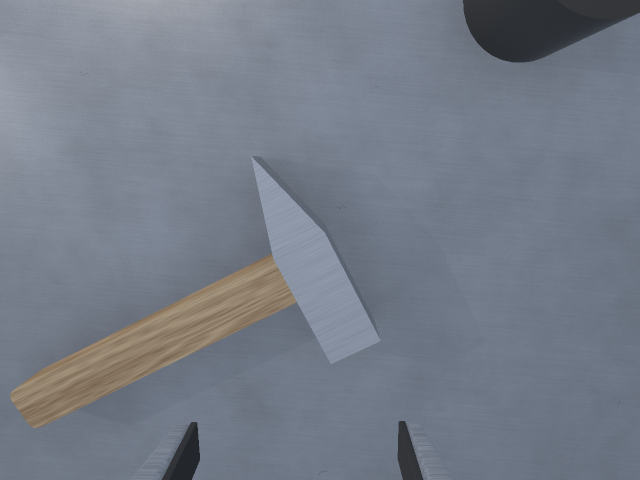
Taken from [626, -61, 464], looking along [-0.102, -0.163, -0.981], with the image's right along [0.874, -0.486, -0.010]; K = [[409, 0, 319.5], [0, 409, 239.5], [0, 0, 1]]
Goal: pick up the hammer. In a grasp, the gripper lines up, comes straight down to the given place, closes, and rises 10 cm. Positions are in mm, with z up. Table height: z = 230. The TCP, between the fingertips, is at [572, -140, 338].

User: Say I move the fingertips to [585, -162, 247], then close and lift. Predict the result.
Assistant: It slips out as the fingers close.

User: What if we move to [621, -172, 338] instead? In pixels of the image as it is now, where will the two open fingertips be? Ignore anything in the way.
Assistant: [367, 451] and [566, 450]

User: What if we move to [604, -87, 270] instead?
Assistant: [238, 231] and [381, 230]

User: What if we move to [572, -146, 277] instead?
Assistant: [241, 366] and [381, 365]
